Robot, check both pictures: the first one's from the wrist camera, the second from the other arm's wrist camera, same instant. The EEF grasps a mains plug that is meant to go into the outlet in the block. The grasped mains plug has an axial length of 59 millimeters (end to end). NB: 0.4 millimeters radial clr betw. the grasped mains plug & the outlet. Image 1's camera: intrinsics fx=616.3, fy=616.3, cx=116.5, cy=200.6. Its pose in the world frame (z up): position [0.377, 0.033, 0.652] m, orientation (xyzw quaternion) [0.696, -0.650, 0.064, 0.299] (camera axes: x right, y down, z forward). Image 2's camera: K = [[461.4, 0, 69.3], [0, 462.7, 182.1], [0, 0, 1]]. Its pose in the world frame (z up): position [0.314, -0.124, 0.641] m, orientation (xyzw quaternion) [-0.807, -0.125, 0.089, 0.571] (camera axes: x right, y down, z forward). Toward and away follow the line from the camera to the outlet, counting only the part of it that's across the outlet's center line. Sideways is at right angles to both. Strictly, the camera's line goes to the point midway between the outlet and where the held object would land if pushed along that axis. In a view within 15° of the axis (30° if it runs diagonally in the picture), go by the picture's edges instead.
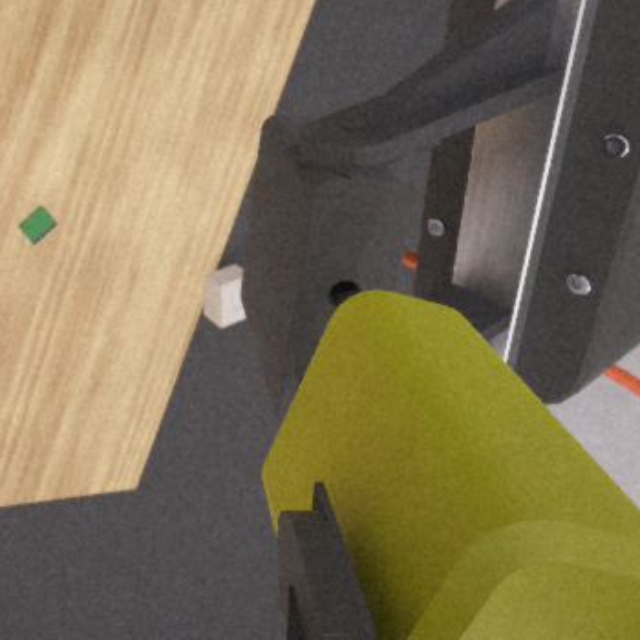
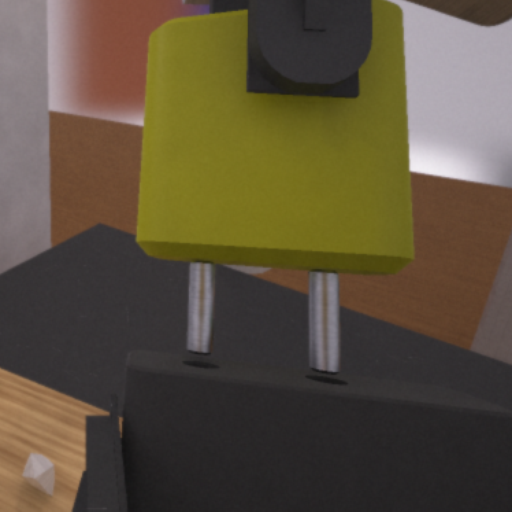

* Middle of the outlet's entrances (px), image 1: x=335, y=340
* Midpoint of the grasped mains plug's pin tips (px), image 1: x=327, y=343
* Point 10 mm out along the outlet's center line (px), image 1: x=353, y=374
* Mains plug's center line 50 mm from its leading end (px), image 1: x=461, y=614
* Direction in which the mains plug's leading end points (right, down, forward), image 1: [0.03, -0.36, 0.93]
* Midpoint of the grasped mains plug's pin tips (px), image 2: x=259, y=362
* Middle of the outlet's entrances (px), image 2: x=262, y=372
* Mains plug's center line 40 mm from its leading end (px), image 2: x=262, y=128
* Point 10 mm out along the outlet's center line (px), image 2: x=263, y=307
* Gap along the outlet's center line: 1.2 mm
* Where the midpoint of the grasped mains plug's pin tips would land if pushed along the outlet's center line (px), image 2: x=258, y=369
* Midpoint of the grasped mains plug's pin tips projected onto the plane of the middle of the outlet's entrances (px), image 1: x=325, y=340

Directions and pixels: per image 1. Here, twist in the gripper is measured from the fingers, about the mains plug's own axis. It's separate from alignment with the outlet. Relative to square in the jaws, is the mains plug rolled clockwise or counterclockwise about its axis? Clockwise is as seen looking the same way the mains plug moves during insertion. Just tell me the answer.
Clockwise

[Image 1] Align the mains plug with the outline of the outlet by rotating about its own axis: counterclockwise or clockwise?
Counterclockwise

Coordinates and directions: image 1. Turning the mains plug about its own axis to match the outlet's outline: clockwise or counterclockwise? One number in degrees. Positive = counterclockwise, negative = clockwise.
13

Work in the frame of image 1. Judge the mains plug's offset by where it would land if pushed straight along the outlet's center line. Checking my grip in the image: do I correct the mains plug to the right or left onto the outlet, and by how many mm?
Right, 1.6 mm

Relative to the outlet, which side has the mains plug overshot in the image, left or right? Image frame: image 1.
Left

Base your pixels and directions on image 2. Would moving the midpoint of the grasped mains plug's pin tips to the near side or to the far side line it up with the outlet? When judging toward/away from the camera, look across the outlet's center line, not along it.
Near side
